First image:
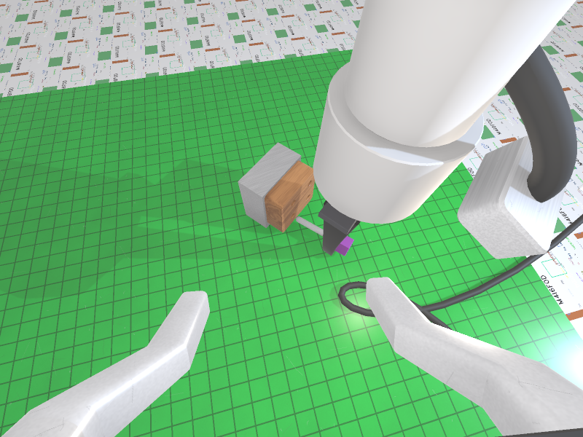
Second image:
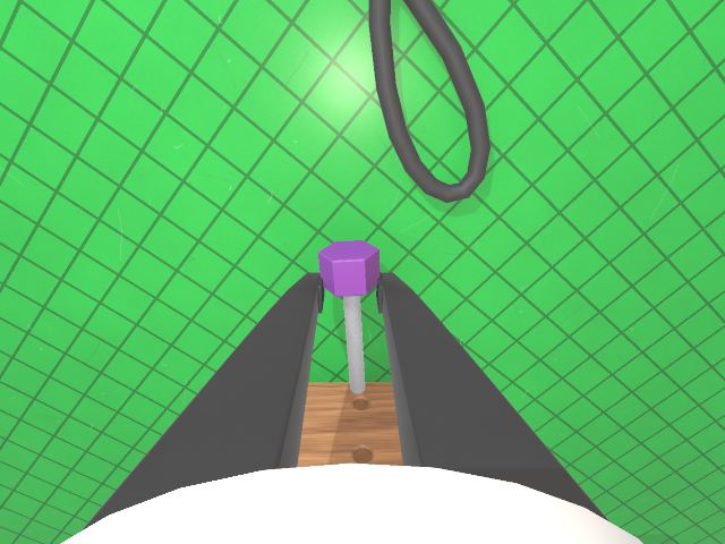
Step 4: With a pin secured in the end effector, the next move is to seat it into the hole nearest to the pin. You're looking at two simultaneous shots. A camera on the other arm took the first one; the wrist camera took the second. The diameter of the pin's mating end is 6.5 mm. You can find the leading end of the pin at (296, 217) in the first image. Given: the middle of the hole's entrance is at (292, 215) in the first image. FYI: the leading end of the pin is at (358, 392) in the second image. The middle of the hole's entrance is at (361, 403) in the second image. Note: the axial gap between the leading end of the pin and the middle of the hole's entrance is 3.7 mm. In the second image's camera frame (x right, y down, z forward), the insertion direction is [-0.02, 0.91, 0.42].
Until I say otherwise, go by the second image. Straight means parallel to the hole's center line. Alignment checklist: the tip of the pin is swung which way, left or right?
right
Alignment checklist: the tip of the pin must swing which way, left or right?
left
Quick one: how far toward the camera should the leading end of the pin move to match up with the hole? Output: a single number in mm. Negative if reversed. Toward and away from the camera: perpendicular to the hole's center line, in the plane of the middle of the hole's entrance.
2.5
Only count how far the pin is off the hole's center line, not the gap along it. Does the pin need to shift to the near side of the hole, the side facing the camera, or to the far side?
near
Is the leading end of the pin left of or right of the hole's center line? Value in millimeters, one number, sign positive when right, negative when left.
-1.4
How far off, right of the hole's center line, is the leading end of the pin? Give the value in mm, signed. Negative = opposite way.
-1.4
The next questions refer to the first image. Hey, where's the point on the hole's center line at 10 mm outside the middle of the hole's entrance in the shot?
(300, 220)
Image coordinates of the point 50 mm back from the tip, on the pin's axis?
(336, 240)
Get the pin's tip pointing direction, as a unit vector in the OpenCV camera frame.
[-0.84, -0.48, 0.24]
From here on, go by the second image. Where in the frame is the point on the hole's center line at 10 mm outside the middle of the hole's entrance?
(361, 384)
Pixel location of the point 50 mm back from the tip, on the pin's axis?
(351, 288)
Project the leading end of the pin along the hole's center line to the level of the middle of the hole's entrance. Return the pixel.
(357, 398)
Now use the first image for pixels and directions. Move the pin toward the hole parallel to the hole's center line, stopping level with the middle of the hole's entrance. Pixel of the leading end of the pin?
(293, 216)
